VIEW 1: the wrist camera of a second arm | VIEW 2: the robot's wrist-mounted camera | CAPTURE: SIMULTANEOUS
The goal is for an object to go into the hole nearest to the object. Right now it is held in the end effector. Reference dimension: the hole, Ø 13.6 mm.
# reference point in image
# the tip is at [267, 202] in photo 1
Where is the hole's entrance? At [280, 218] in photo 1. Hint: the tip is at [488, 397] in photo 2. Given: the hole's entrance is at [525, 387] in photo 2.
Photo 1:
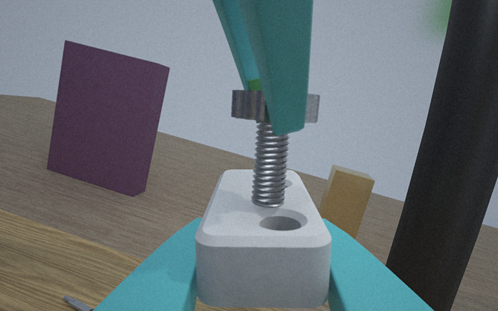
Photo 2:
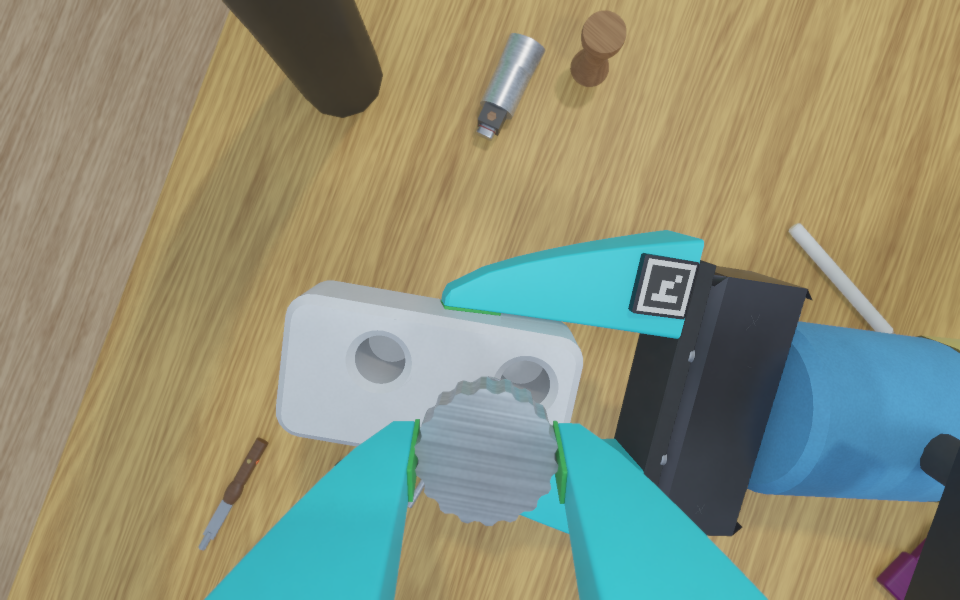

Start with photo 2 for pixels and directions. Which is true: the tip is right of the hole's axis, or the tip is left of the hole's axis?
left
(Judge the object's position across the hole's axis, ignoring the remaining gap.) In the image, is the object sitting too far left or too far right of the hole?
Left
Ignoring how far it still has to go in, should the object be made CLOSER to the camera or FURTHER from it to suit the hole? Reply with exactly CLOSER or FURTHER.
CLOSER
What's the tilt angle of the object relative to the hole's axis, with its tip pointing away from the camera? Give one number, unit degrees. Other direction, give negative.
4
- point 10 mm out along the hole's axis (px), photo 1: [280, 189]
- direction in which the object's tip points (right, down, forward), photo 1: [-0.06, 0.98, 0.18]
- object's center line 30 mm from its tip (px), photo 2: [486, 442]
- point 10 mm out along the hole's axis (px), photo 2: [527, 401]
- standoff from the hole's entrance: 2.1 mm
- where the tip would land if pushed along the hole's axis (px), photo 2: [488, 394]
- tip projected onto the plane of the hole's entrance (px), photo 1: [267, 207]
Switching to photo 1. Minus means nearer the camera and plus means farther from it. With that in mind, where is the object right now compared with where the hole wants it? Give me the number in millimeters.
+9.1 mm
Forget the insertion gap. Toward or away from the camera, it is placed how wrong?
Too far away from the camera
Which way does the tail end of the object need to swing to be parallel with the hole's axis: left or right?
left
